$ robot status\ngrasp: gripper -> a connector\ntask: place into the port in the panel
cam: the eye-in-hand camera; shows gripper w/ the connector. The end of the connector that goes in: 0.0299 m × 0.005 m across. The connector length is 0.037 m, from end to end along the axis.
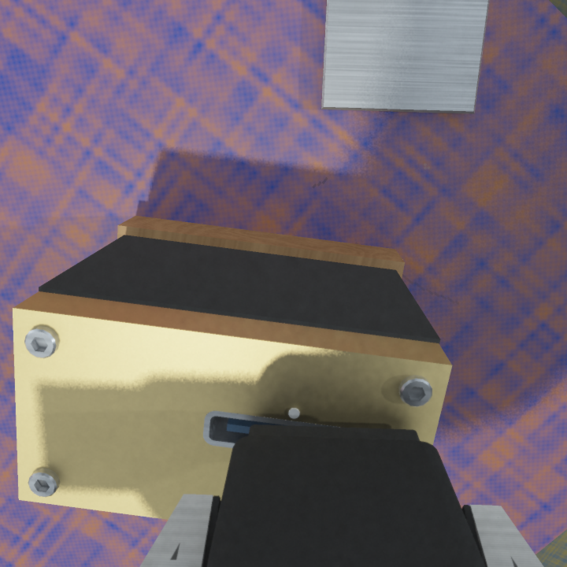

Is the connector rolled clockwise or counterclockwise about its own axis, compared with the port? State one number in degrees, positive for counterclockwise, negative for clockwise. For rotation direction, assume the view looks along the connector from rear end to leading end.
+6
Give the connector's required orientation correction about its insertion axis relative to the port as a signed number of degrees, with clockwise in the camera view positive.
6°
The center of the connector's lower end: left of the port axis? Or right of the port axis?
right
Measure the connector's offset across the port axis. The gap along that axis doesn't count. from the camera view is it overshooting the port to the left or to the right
to the right
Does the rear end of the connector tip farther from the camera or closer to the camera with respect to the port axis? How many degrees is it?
0°
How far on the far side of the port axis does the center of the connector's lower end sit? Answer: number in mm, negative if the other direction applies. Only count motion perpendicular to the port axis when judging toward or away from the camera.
-1.2
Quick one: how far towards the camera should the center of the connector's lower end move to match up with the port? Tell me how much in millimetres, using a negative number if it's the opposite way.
-1.2
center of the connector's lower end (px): (332, 438)
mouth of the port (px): (290, 438)
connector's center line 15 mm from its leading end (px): (337, 494)
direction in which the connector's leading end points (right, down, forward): [0.04, -0.29, 0.96]
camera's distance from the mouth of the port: 10.1 cm
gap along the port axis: 1.9 mm
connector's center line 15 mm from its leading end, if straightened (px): (337, 494)
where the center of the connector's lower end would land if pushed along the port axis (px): (331, 432)
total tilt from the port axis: 0°
